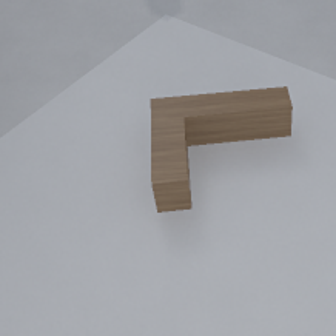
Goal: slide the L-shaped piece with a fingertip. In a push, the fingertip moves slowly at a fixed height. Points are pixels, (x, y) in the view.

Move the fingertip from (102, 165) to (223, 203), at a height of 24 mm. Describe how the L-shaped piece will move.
It slides, and turns counterclockwise by about 35° (seen from above).

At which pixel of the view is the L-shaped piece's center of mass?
(203, 133)

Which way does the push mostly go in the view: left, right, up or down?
right
